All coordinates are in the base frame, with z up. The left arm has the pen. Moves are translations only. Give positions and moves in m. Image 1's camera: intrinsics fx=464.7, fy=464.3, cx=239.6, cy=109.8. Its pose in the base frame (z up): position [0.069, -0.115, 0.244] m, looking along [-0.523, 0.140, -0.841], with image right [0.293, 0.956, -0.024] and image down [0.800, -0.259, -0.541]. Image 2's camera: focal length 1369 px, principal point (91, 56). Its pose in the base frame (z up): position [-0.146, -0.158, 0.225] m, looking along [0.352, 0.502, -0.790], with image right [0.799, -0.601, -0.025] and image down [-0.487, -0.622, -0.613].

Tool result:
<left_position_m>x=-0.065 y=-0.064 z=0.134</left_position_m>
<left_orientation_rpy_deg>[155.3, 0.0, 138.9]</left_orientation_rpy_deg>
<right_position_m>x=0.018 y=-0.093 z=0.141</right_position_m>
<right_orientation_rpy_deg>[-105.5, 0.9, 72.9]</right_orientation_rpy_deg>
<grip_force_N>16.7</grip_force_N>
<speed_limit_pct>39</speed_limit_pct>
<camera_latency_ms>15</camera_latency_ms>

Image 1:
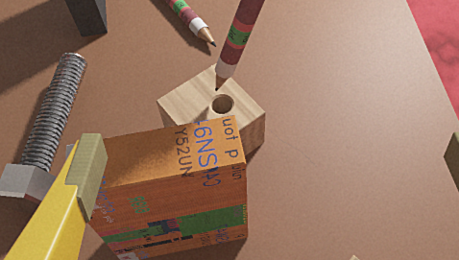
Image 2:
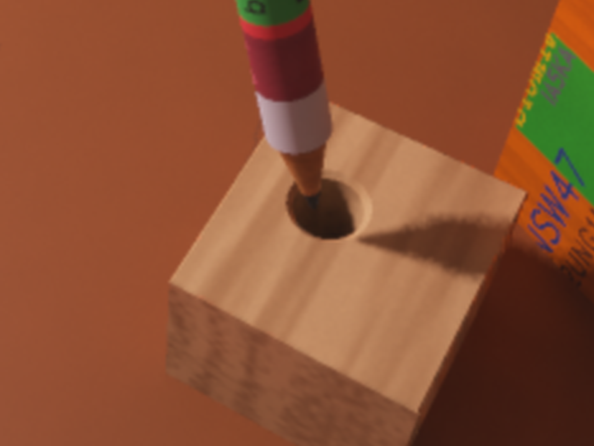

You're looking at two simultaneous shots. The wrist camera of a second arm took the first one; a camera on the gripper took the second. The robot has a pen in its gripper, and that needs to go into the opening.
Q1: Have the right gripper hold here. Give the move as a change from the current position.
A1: x=0.000 y=0.000 z=0.000
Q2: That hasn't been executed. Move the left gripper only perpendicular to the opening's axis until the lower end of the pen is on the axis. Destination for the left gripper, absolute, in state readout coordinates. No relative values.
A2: x=-0.060 y=-0.063 z=0.134
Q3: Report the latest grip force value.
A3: 16.7 N
